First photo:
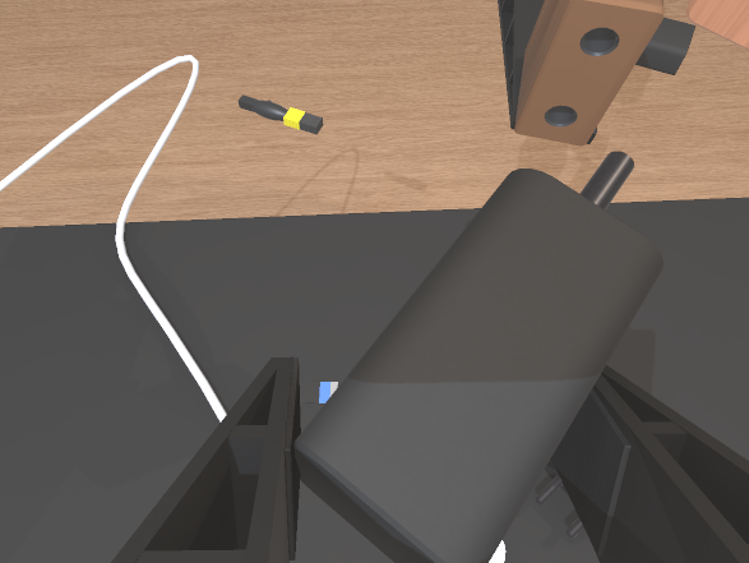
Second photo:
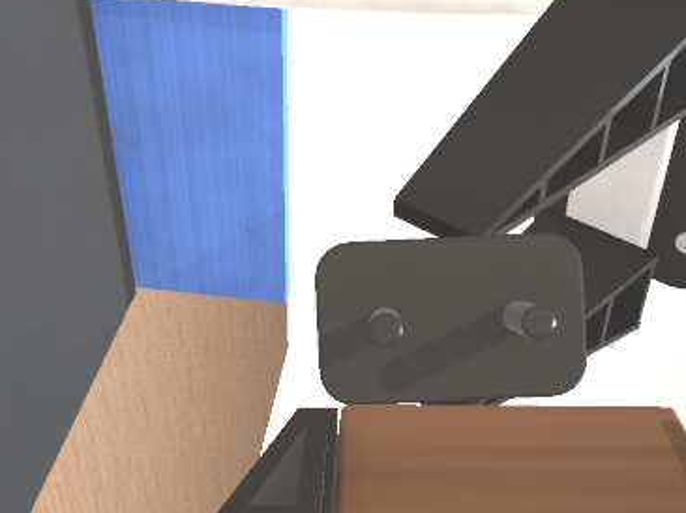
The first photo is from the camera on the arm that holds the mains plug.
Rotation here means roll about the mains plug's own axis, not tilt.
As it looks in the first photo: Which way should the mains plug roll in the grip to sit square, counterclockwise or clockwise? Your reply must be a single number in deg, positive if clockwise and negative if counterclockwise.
-4
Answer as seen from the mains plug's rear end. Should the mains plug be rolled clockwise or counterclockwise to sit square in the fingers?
Counterclockwise
